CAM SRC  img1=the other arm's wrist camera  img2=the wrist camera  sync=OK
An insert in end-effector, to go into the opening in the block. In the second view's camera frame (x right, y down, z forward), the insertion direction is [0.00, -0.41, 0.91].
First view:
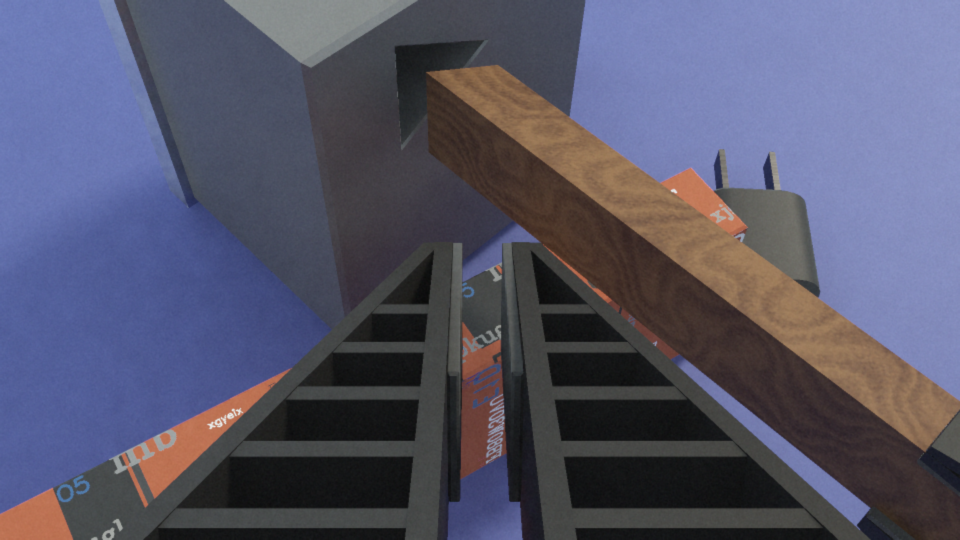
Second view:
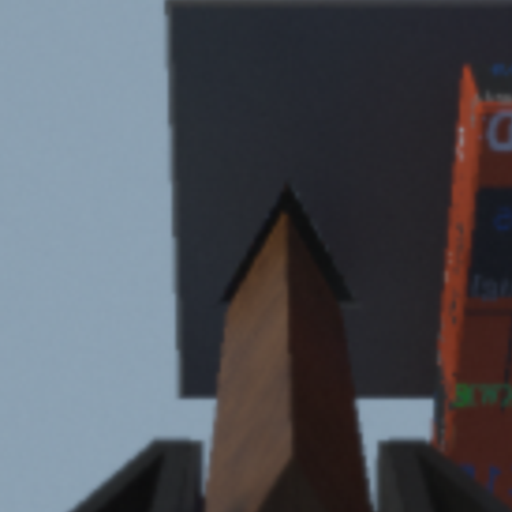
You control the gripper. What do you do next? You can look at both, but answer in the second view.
It's lined up and straight, so slide it straight in.
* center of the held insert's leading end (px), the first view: [451, 97]
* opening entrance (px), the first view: [429, 80]
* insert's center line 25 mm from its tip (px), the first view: [552, 174]
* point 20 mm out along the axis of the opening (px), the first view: [507, 139]
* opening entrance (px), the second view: [288, 265]
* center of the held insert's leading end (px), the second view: [284, 277]
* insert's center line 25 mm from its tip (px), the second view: [285, 319]
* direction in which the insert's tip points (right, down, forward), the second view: [0.00, -0.41, 0.91]
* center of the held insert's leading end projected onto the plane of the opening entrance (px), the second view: [284, 268]
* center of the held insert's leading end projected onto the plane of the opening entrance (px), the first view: [427, 78]
